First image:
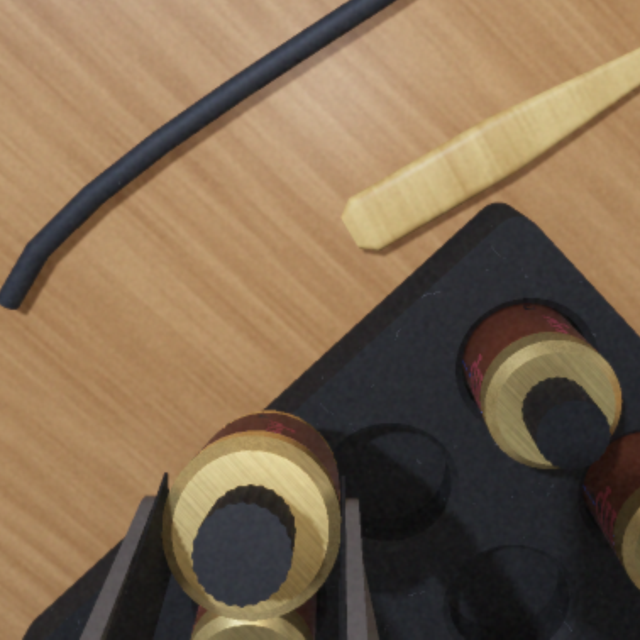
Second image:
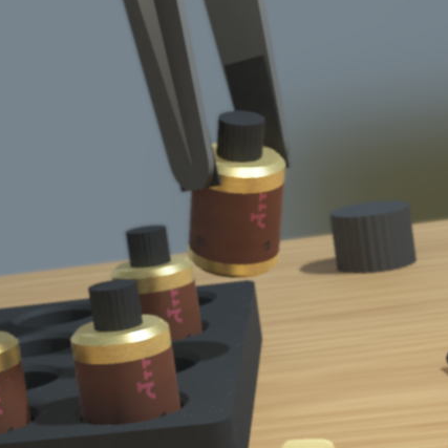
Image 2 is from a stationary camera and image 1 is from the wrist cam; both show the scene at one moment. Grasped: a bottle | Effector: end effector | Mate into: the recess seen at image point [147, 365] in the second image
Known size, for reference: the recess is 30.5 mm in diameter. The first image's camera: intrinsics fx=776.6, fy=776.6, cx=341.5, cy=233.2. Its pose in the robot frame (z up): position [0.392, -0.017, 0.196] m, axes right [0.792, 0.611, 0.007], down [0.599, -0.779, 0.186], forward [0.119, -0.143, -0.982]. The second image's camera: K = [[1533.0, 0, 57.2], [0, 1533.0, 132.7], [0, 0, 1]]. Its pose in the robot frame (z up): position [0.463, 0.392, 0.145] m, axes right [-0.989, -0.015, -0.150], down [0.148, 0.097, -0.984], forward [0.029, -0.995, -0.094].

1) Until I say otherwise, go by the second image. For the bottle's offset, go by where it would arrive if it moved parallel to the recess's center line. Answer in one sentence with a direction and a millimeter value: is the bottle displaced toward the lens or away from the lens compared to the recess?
It is displaced 3.7 mm away from the lens.
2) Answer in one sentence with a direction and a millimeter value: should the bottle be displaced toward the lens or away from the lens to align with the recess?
It should be displaced 3.7 mm toward the lens.
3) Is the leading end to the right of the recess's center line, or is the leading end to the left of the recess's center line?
right
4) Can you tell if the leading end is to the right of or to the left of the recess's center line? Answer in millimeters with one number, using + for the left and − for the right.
-31.6
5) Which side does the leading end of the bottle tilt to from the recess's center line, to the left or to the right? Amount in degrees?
10° left
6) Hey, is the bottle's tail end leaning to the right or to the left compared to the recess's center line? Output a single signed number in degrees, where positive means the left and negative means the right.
-10
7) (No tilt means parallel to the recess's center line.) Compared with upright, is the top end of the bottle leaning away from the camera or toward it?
toward
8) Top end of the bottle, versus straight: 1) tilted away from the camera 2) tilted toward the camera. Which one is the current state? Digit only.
2
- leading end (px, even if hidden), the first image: (268, 481)
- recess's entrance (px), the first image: (389, 488)
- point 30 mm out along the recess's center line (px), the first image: (399, 563)
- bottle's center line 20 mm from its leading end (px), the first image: (259, 505)
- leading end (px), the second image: (232, 262)
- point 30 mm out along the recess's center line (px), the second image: (133, 273)
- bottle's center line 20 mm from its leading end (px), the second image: (236, 203)
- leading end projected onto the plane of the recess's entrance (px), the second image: (245, 349)
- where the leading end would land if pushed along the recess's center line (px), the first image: (278, 421)
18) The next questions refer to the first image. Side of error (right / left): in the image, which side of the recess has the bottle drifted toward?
Left
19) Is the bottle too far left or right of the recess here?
left
